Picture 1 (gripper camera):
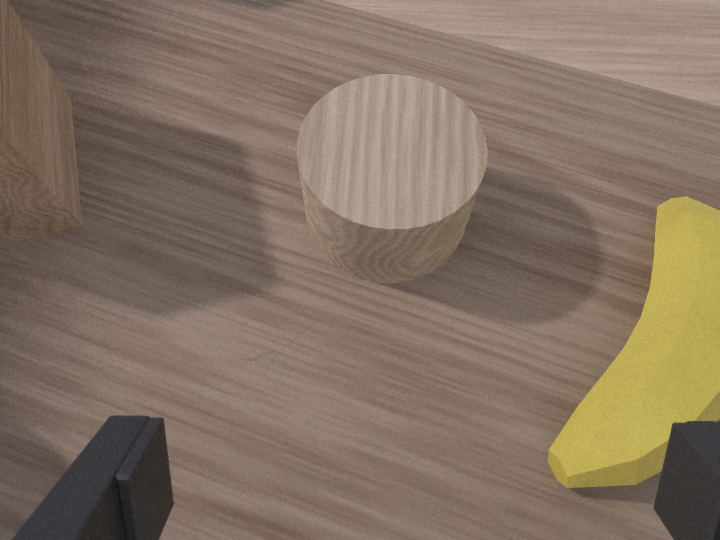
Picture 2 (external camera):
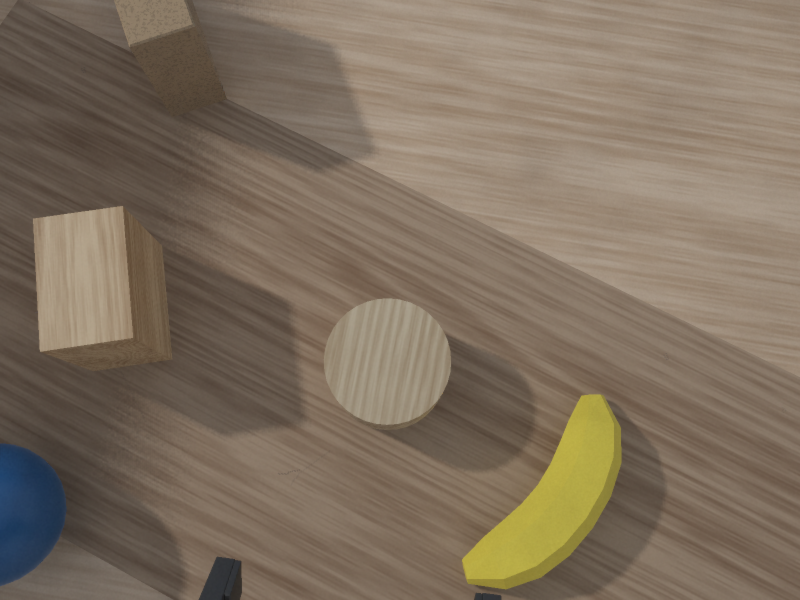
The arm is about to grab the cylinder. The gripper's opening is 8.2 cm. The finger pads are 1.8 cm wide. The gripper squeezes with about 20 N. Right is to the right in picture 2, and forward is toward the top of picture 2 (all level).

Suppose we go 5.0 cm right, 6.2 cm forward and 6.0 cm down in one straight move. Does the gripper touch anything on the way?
Yes
